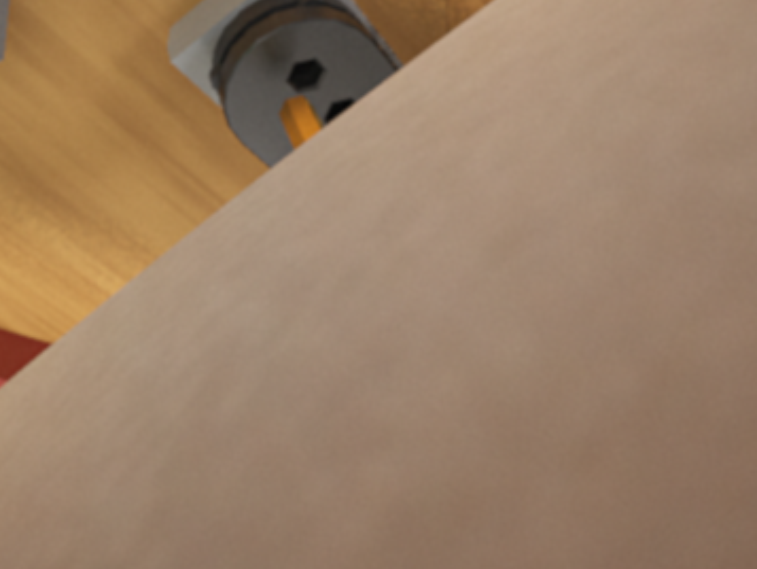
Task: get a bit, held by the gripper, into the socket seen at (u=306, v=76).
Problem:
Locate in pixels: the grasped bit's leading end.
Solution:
(295, 108)
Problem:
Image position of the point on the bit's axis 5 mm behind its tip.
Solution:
(302, 123)
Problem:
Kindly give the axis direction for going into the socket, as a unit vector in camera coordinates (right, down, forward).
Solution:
[-0.34, -0.65, 0.68]
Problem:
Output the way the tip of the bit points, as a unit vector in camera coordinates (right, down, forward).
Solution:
[-0.34, -0.65, 0.68]
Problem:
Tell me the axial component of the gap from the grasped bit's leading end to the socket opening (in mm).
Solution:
7.4
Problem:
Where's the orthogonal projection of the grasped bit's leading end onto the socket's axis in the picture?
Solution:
(317, 97)
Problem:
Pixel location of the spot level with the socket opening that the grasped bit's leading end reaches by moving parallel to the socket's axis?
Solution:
(285, 86)
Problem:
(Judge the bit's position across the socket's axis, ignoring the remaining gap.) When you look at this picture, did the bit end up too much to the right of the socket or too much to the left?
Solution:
left
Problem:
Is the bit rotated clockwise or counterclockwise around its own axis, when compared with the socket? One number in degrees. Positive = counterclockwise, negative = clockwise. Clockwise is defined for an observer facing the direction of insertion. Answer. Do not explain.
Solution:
0
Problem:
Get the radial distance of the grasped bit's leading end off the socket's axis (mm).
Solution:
4.7
